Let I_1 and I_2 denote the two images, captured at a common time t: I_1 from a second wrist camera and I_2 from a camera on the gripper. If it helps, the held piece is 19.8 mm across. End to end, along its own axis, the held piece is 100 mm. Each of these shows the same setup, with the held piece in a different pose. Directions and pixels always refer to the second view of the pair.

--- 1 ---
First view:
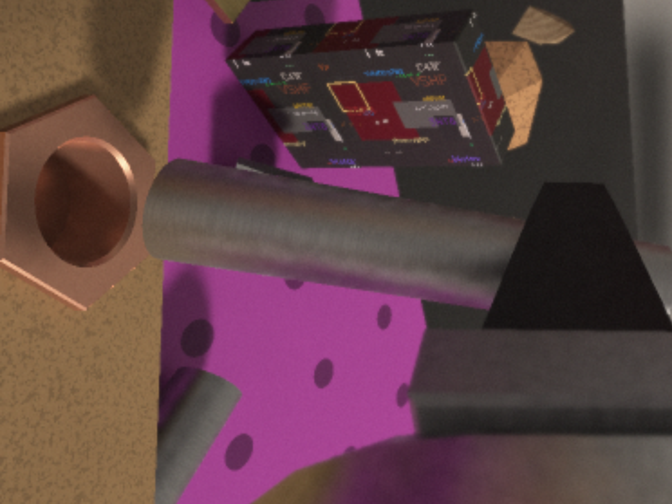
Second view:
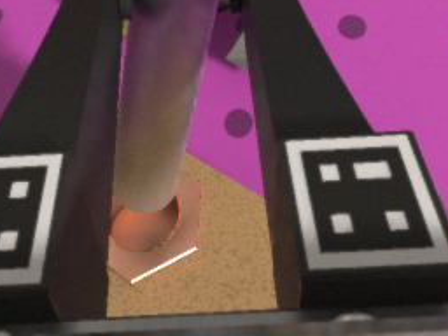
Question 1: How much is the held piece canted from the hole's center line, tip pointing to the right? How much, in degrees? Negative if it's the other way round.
-12
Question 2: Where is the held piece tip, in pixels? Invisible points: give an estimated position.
(143, 181)
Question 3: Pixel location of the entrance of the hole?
(141, 210)
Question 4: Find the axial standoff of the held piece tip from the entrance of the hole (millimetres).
13 mm

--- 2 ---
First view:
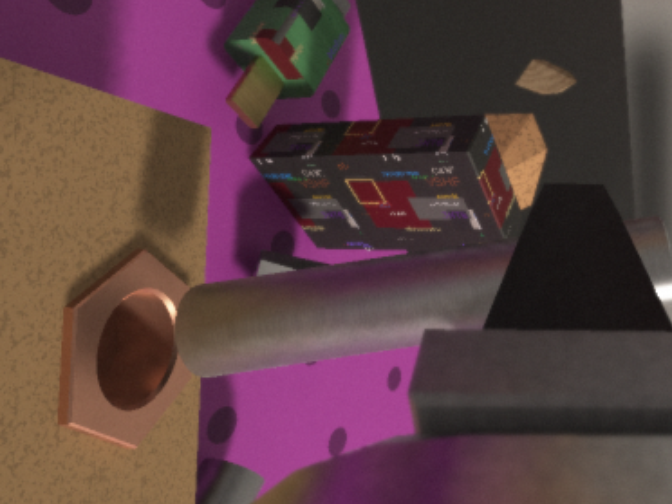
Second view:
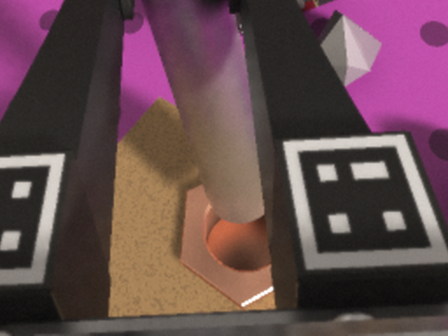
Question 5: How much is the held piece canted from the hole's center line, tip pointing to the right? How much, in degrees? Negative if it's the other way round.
9
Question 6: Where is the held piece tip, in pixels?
(240, 190)
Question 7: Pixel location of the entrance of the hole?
(243, 227)
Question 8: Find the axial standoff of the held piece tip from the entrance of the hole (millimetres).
10 mm

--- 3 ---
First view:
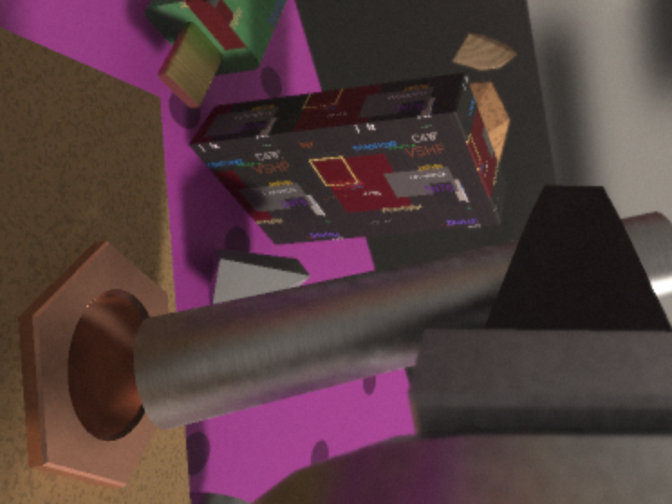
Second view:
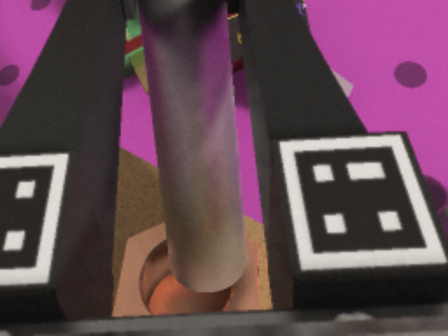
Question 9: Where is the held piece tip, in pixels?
(208, 258)
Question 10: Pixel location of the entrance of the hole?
(187, 277)
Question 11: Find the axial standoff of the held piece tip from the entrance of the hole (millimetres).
4 mm

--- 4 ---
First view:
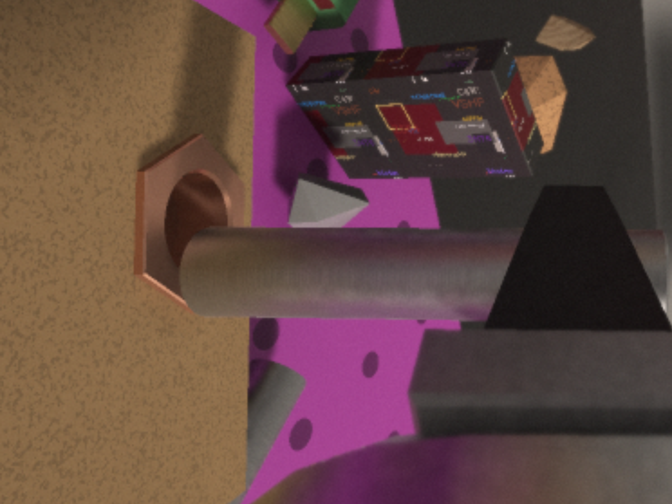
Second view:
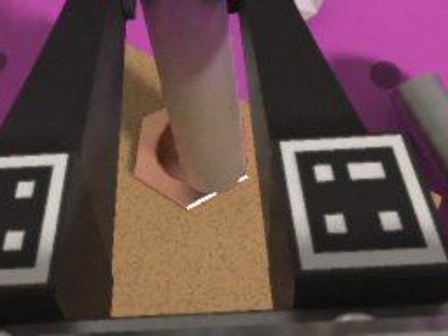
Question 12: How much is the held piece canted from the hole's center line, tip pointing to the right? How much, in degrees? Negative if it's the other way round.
2
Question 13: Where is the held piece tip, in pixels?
(213, 161)
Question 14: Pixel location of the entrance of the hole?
(191, 145)
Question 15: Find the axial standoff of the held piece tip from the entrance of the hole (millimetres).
5 mm

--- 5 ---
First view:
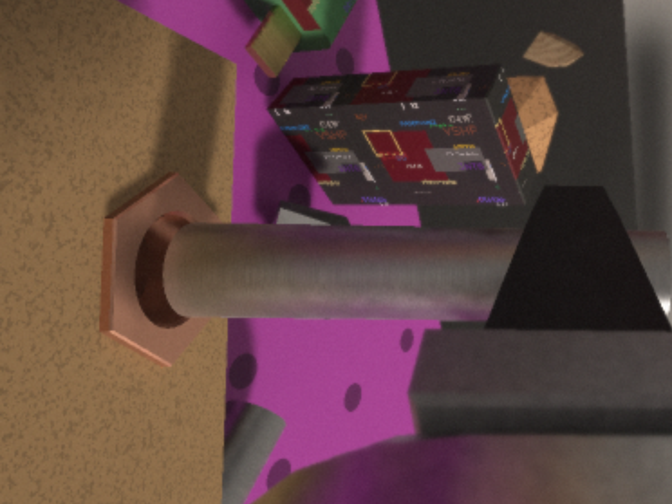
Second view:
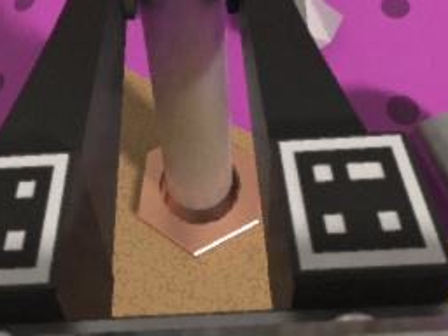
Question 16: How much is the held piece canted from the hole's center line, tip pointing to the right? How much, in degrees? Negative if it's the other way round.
0
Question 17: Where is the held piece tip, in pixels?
(198, 177)
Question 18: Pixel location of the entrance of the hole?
(199, 184)
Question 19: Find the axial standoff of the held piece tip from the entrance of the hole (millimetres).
4 mm

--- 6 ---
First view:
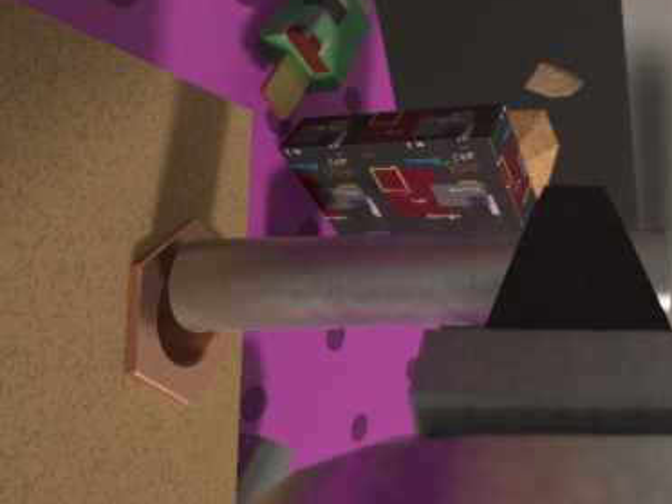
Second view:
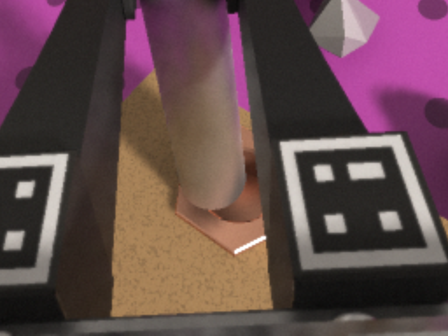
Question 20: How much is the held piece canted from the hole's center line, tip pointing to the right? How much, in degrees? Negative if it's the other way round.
2
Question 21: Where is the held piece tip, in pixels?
(212, 177)
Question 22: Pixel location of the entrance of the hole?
(237, 182)
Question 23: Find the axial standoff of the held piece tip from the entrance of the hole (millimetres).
4 mm
